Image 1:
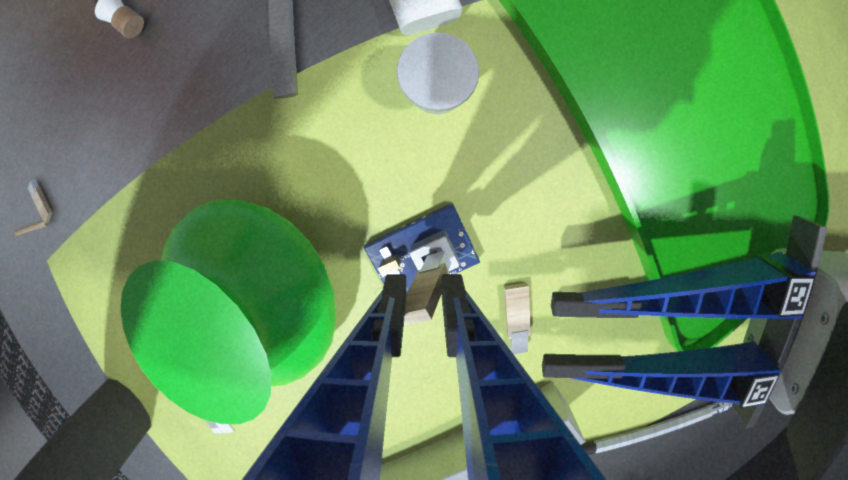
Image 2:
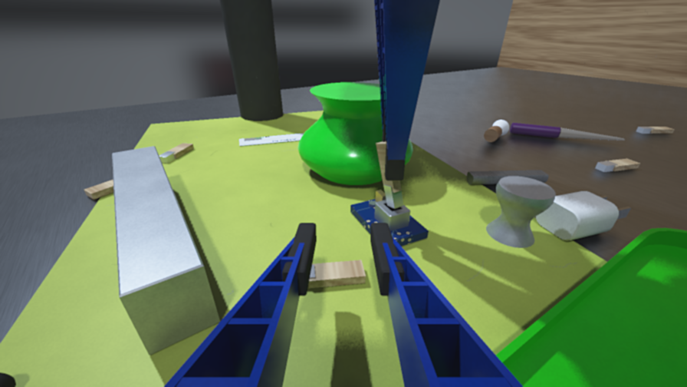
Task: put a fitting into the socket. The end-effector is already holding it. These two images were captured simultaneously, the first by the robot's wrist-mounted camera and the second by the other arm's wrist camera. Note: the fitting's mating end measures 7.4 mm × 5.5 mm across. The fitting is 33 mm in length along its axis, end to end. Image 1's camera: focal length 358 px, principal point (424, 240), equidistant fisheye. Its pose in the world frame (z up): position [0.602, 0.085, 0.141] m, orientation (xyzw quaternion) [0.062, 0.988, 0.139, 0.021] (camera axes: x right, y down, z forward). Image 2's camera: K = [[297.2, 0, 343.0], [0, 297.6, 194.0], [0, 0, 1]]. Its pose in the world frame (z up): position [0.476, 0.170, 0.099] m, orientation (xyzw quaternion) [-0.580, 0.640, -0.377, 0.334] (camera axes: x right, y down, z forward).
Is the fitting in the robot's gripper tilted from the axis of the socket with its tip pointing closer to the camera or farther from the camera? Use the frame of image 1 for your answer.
Closer
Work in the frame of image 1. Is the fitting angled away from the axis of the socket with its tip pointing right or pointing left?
Right
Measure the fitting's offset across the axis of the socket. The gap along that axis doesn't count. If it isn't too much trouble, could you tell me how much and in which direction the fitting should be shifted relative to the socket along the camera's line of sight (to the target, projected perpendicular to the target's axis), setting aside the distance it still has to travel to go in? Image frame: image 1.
0.9 mm away from the camera
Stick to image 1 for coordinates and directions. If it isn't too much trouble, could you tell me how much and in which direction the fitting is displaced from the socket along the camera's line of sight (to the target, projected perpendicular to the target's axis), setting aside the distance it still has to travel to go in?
0.9 mm toward the camera
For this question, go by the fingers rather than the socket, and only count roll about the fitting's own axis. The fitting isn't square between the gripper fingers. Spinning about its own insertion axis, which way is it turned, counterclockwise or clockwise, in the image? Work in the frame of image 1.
counterclockwise
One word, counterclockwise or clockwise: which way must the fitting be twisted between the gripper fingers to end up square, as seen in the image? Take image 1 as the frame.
clockwise
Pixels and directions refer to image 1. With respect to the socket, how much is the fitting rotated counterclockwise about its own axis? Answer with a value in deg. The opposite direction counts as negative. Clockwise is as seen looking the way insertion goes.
-2
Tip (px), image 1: (439, 258)
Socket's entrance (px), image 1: (434, 260)
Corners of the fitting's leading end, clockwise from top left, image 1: (427, 255), (445, 249), (451, 262), (433, 267)
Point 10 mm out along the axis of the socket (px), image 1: (434, 269)
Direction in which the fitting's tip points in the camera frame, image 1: [0.27, -0.47, 0.84]
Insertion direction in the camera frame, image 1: [0.02, -0.28, 0.96]
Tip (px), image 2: (395, 205)
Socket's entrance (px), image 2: (392, 206)
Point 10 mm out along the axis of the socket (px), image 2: (394, 189)
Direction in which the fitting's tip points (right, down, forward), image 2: [0.21, 0.95, 0.25]
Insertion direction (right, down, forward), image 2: [-0.01, 0.87, 0.49]
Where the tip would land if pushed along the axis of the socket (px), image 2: (395, 208)
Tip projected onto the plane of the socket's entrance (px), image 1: (439, 257)
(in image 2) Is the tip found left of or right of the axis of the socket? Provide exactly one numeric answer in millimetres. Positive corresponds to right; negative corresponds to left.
+1.3
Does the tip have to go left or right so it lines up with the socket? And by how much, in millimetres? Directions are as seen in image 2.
1.3 mm left
